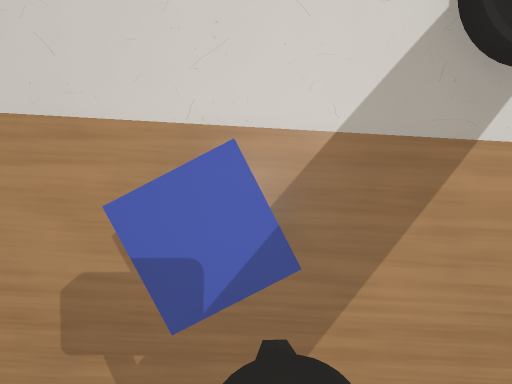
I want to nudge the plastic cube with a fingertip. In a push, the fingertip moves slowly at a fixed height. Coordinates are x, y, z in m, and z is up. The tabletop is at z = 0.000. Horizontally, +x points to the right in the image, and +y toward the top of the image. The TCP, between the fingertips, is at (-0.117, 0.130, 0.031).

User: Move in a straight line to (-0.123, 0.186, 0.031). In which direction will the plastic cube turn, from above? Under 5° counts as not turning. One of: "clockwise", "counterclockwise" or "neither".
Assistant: counterclockwise

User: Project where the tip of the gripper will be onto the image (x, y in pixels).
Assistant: (264, 242)

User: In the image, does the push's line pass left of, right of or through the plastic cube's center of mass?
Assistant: Right of it
